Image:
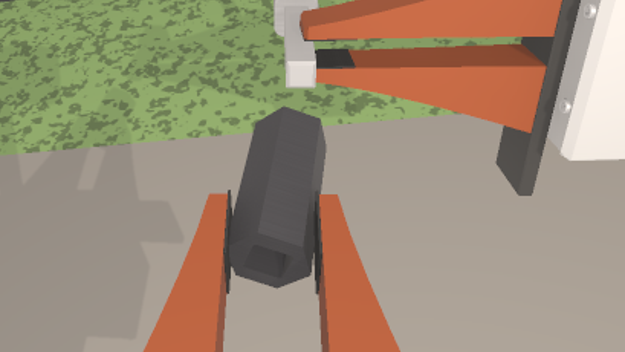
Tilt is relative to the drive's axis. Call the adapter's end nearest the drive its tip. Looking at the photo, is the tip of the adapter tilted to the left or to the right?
To the right.
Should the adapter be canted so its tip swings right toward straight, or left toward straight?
Left
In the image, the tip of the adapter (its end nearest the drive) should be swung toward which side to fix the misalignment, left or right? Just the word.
left
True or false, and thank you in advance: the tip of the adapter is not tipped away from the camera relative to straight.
True
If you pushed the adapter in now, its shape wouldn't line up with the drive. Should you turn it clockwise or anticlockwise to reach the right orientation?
Turn it anticlockwise.
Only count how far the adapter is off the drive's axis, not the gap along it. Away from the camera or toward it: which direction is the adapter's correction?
Toward the camera.
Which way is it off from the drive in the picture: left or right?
Left
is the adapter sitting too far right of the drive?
no
